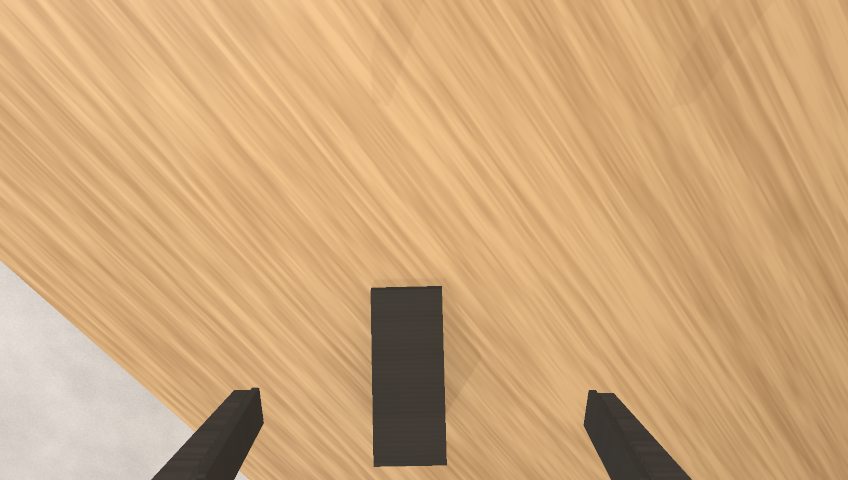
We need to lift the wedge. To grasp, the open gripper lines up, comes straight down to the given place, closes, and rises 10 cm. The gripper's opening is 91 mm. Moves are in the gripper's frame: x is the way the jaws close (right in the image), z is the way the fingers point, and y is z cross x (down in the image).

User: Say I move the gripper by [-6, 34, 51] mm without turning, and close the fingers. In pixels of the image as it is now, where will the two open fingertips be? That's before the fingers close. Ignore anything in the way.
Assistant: [303, 391] and [517, 392]

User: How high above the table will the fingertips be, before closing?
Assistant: 13 mm

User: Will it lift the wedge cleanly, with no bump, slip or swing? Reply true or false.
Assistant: true
